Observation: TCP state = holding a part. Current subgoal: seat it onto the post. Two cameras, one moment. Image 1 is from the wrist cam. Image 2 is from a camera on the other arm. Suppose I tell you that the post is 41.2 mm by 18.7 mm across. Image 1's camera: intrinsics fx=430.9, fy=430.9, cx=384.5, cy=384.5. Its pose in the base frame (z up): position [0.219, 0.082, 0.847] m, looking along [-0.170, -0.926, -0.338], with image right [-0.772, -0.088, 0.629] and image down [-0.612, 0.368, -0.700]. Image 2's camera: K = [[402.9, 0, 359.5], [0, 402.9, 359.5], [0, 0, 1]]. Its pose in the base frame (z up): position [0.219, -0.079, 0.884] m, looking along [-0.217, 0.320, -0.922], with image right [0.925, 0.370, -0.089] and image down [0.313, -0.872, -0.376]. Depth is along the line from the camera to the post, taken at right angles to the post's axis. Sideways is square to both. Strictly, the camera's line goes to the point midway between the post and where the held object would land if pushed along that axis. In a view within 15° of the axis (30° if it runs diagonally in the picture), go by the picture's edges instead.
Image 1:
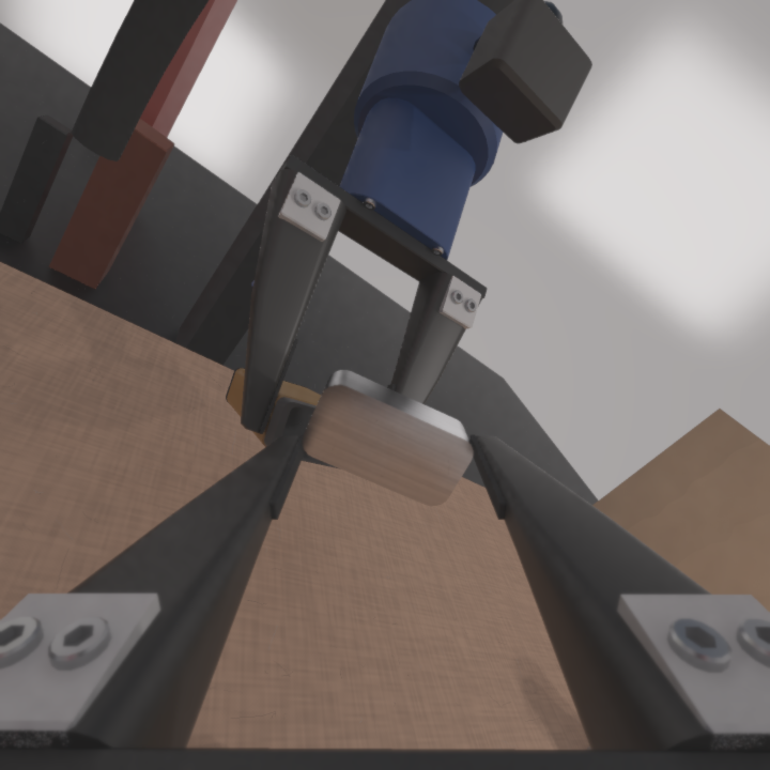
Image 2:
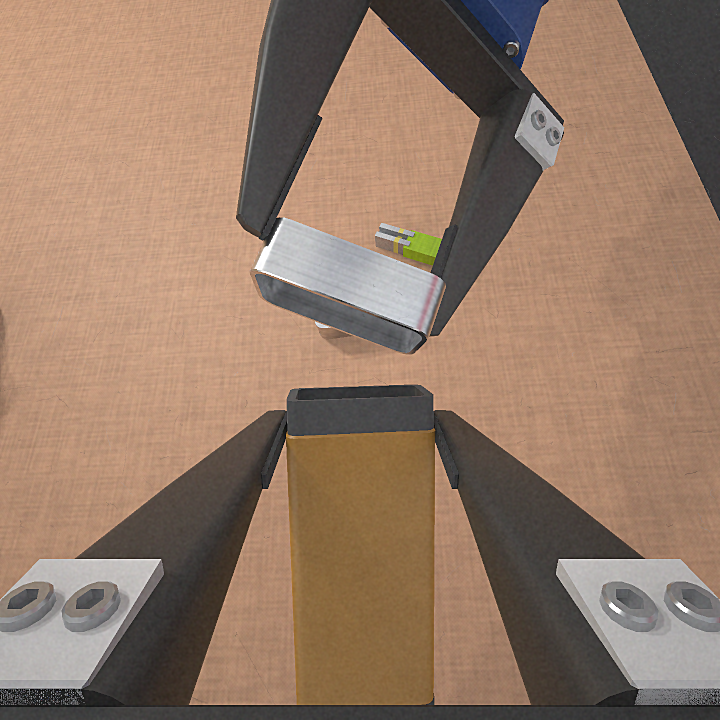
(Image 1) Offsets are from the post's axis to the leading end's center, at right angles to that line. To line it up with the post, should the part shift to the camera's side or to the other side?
the camera's side
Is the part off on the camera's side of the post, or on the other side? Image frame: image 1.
the other side
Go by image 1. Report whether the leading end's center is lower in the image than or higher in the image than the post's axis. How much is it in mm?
Higher, 13.0 mm
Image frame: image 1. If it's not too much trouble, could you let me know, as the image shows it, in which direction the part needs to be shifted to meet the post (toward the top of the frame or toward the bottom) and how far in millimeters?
Toward the bottom of the frame, 13.0 mm
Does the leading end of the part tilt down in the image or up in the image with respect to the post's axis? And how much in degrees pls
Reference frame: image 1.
Up, 23°
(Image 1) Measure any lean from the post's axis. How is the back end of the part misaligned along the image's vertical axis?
Tilted down
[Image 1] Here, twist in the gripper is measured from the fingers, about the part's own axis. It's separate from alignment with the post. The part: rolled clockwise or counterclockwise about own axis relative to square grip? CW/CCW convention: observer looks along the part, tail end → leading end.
Clockwise
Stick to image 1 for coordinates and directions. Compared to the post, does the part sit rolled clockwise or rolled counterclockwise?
Clockwise
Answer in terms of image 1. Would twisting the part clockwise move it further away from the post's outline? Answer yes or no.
Yes
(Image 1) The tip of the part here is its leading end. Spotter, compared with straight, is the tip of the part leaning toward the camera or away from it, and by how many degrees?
Away from the camera, 19°
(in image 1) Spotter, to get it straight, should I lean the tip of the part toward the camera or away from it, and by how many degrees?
Toward the camera, 19°
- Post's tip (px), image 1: [332, 440]
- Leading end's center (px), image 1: [387, 427]
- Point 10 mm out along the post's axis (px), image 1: [343, 448]
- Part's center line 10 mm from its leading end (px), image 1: [387, 441]
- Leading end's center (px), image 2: [337, 316]
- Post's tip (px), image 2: [358, 392]
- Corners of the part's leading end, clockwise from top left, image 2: [245, 264], [433, 336], [410, 357], [259, 300]
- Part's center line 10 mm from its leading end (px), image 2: [350, 283]
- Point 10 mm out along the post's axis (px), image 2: [358, 358]
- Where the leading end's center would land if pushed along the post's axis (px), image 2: [339, 401]
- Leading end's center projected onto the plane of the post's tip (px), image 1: [358, 412]
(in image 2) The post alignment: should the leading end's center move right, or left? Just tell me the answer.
Right
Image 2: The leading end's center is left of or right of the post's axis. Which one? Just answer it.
Left
